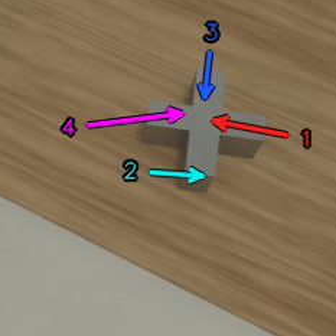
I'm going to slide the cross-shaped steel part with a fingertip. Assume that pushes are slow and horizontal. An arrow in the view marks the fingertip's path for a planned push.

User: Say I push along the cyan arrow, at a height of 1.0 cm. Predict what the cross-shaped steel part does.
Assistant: It slides, and turns counterclockwise by about 20° (seen from above).
